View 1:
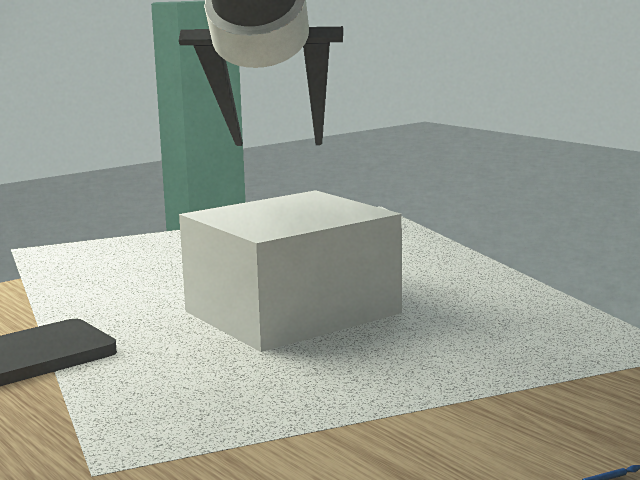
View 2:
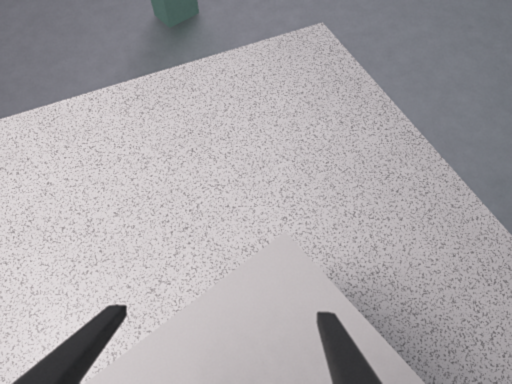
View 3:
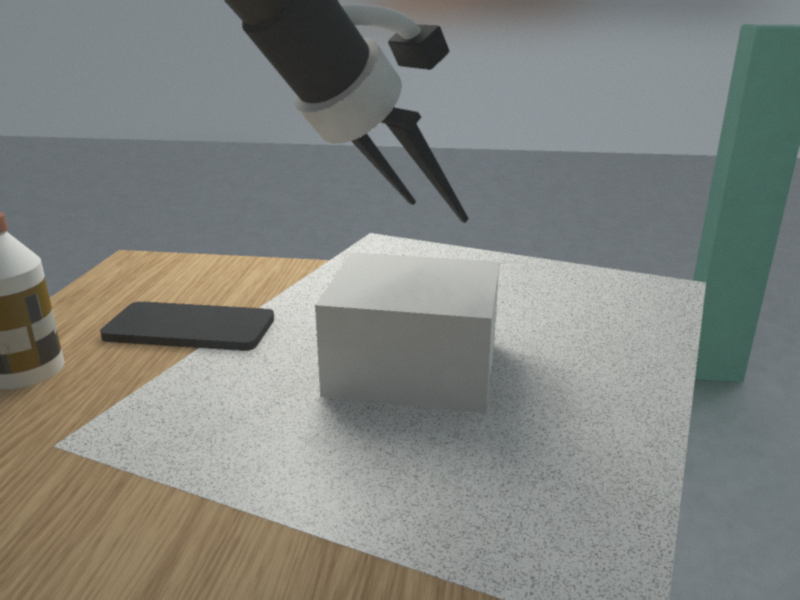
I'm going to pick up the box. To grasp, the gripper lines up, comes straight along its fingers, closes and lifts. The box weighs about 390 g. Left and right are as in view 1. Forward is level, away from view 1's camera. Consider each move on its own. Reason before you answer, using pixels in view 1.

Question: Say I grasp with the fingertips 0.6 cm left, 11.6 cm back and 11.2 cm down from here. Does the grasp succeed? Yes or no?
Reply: Open fingertips: (230, 308) and (310, 309)
Their height above the table: 3.0 cm
Way in: clear.
The fingers overlap it by 2.6 cm from their tips.
They meet a corner or a slope.
That's too steep for friction to hold.
Answer: No

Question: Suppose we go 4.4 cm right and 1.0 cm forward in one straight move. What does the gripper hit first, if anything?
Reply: Path of the gripper's tip: (279, 143) to (329, 140)
Height above the table: 14.2 cm to 14.2 cm
Nothing is in the way.
Answer: Nothing

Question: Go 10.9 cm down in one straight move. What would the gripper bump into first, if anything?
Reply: Path of the gripper's tip: (279, 143) to (283, 263)
Height above the table: 14.2 cm to 3.3 cm
After 5.4 cm, a finger hits the box at (317, 204).
Answer: The box

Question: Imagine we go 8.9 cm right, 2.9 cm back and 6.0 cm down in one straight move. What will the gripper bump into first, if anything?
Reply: Path of the gripper's tip: (279, 143) to (383, 216)
Height above the table: 14.2 cm to 8.2 cm
After 9.8 cm, a finger hits the box at (329, 209).
Answer: The box
